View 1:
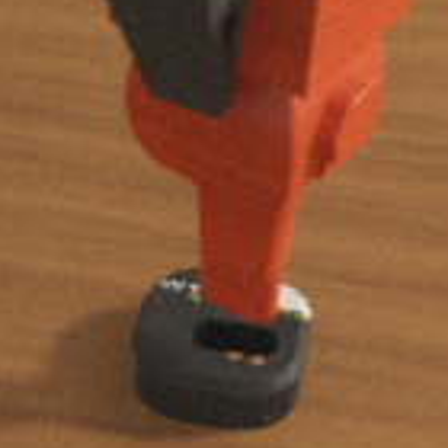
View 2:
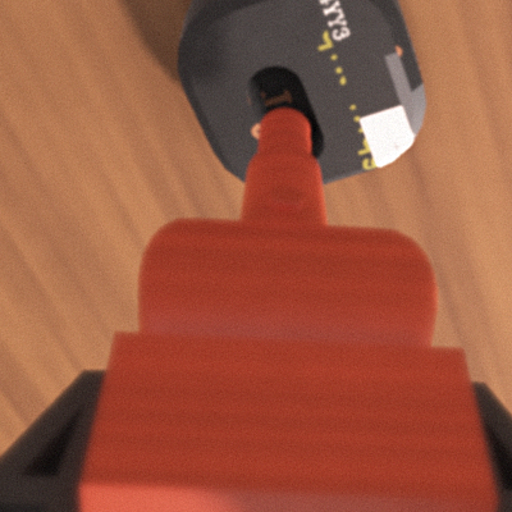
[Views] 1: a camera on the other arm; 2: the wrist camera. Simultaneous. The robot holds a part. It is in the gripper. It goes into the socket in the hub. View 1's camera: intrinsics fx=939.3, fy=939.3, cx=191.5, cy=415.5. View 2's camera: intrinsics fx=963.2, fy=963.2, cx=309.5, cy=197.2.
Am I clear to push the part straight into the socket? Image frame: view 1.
Not yet. Roll the part 24° counterclockwise, as seen from its tail end. Shift the part 0.6 mm away from the camera. Then guide it straight in.

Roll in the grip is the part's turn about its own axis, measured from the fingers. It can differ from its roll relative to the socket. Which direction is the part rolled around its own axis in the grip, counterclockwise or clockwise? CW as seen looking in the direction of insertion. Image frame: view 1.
clockwise
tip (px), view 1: (237, 301)
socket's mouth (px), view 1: (234, 337)
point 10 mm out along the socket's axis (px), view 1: (237, 296)
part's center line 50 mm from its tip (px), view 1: (261, 21)
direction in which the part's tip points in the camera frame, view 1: [-0.02, 0.63, 0.78]
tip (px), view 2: (282, 156)
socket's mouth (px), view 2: (286, 117)
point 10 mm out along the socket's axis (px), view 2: (286, 155)
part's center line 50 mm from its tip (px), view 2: (279, 462)
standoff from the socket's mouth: 9.5 mm
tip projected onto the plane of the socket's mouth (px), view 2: (282, 120)
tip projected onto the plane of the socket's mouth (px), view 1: (234, 340)
